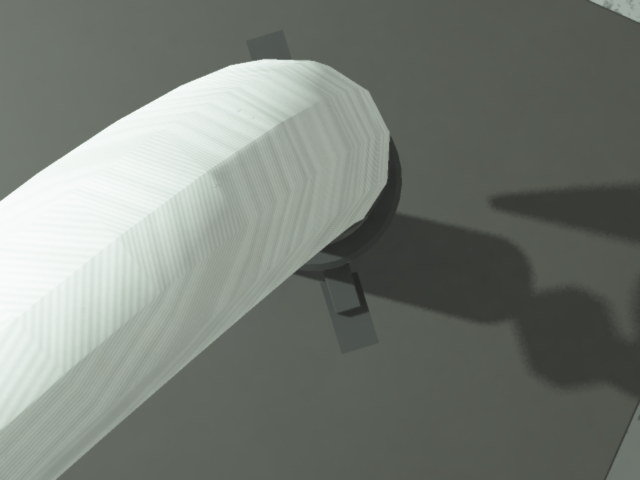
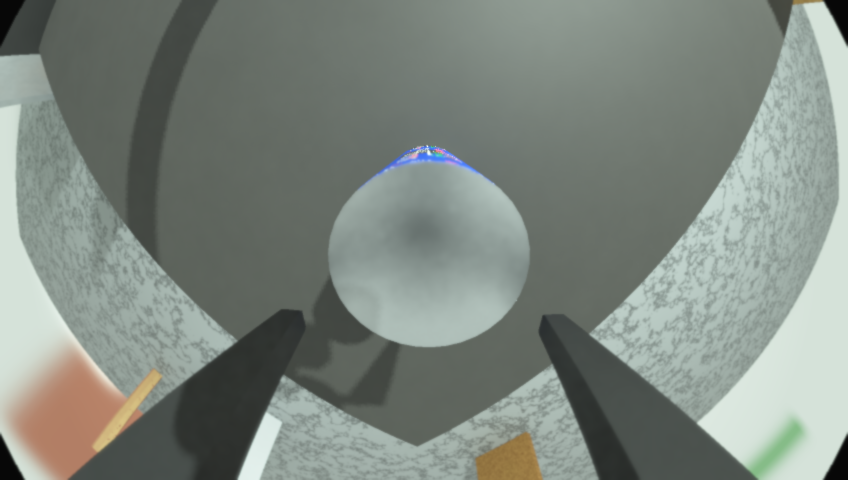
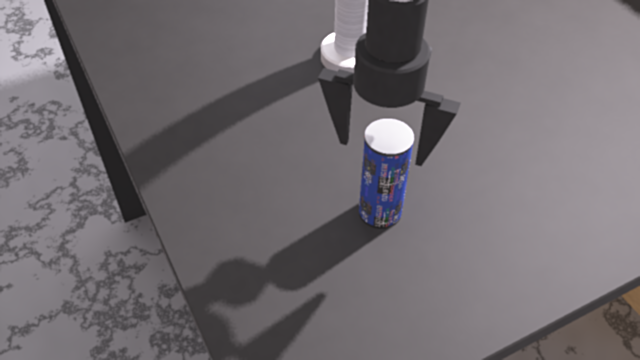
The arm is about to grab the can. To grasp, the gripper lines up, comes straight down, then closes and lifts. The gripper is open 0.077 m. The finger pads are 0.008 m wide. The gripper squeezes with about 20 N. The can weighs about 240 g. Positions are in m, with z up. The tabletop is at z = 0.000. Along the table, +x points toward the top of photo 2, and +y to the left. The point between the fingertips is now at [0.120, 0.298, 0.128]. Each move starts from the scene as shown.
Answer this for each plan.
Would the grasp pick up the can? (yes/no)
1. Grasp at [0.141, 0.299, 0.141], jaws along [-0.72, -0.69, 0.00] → no
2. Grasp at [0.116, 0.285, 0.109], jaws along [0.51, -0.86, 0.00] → no
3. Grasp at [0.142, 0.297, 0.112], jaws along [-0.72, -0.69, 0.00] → yes
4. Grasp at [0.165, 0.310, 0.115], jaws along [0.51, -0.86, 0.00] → no
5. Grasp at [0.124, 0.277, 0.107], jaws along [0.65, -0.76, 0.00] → no
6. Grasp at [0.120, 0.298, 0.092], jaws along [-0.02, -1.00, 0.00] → no
